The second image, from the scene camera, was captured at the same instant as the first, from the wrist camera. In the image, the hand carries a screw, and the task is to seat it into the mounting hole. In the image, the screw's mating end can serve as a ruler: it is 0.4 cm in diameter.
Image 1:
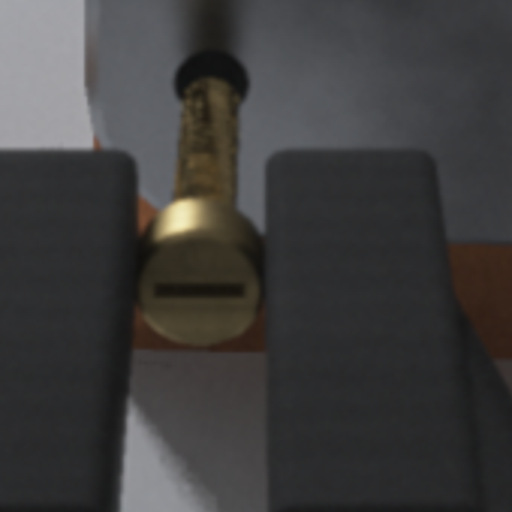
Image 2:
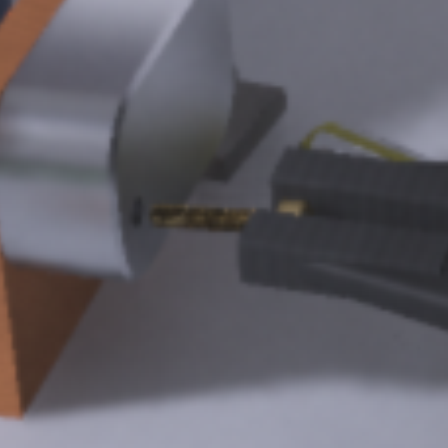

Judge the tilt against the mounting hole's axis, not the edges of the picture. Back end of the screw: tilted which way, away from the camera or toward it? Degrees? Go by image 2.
Toward the camera, 3.2°
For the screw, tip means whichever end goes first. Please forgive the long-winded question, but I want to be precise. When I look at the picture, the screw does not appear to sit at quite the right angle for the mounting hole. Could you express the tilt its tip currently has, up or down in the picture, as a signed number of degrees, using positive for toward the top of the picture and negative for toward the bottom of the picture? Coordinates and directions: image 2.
-2.4°
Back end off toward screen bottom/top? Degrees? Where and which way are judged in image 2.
Toward screen top, 2.4°
